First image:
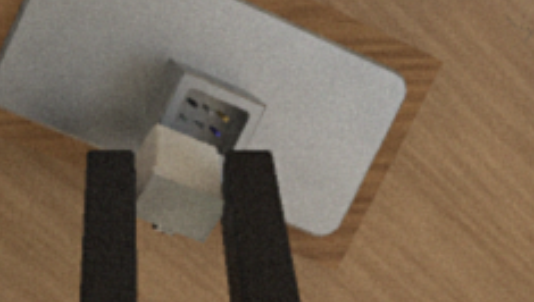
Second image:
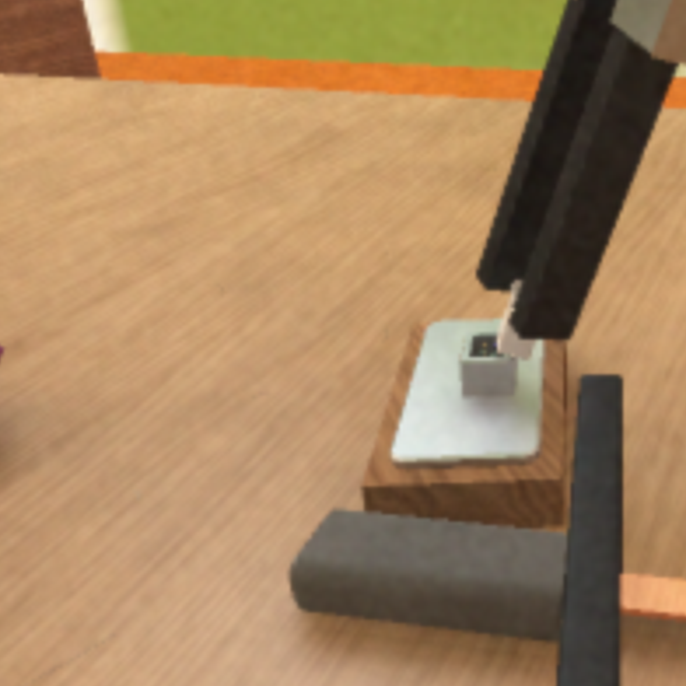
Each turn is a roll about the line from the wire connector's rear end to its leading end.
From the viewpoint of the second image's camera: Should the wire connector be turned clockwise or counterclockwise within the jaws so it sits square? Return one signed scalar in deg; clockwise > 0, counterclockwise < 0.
-26.0
